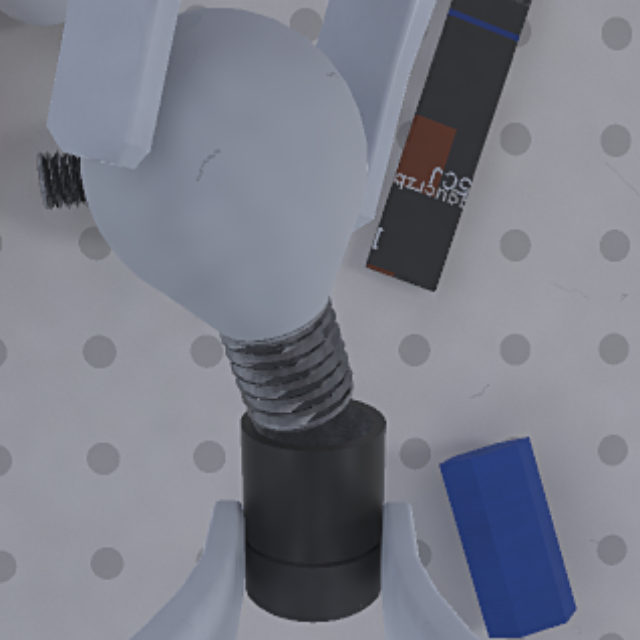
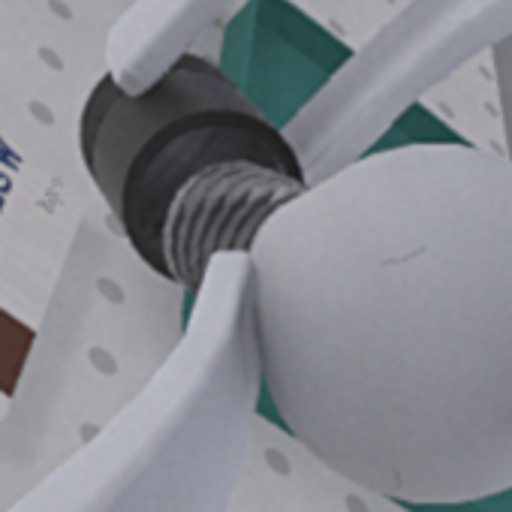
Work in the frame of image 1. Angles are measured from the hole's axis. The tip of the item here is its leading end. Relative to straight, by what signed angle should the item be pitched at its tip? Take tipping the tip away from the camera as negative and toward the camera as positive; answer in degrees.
+15°

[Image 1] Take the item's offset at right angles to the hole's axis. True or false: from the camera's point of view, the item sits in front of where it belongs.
False

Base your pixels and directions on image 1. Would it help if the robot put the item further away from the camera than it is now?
No

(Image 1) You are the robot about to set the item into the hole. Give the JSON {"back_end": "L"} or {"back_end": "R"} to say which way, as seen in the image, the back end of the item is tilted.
{"back_end": "L"}

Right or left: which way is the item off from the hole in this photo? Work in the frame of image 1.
It's off to the left.

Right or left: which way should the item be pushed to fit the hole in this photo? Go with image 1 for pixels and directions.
It should be pushed to the right.
